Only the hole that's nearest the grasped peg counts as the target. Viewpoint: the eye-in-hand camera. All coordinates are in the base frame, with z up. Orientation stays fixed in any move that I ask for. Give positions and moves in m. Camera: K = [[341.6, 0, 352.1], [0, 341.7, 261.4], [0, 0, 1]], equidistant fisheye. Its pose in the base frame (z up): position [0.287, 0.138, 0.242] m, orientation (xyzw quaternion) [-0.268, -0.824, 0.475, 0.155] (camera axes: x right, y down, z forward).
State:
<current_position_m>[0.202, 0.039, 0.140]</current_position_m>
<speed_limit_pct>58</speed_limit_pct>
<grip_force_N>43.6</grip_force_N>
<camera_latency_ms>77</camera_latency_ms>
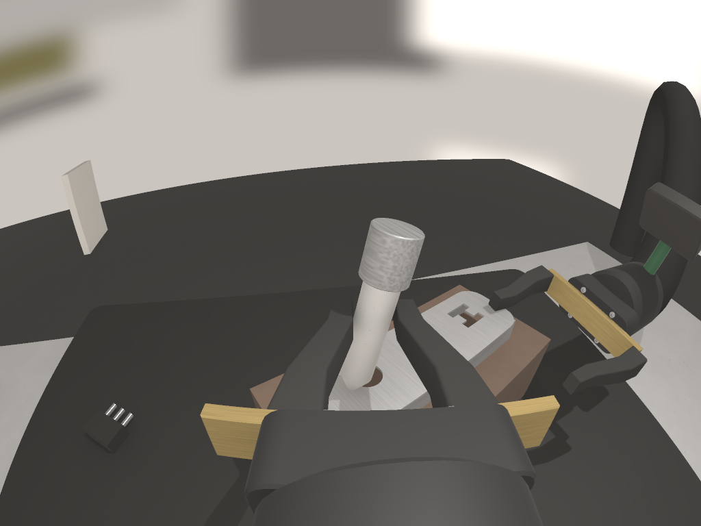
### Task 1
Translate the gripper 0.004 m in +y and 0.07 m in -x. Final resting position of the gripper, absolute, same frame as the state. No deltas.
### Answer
[0.132, 0.043, 0.140]
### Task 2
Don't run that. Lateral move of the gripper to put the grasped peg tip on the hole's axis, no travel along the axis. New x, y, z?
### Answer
[0.189, 0.037, 0.140]
